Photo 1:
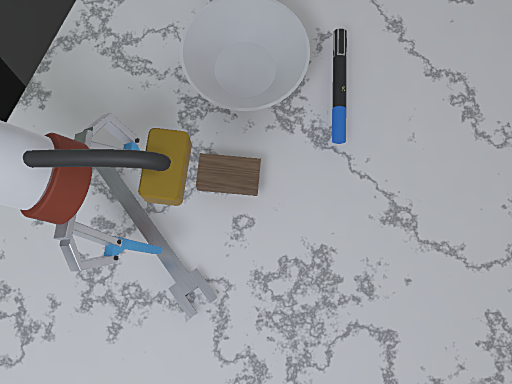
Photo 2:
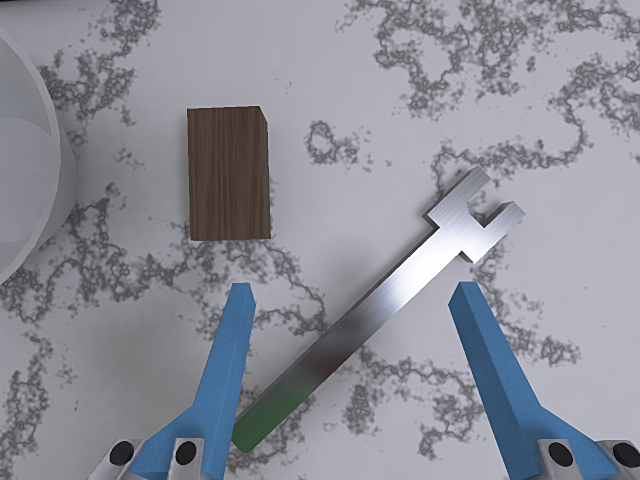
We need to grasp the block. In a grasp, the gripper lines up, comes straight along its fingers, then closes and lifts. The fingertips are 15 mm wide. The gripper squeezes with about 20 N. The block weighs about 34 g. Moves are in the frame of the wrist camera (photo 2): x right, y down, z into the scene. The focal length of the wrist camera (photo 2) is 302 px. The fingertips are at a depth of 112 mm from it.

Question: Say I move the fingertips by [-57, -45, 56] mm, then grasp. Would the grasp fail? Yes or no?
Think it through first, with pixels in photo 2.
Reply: Open fingertips: [172, 195] and [304, 193]
Their height above the table: 9 mm
Way in: clear.
The fingers overlap it by 25 mm from their tips.
Width at the pads: 38 mm
Once gripped, the pads press on it head-on.
Weight: about 34 g
Center of mass: [231, 177]
The pads can hold that.
Answer: No

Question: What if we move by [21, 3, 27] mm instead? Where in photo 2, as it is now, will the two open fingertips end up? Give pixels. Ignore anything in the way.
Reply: [312, 290] and [473, 289]

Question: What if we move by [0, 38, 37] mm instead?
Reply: [269, 359] and [420, 359]

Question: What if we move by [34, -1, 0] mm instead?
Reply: [343, 292] and [544, 291]

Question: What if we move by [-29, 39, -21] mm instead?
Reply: [143, 435] and [388, 436]
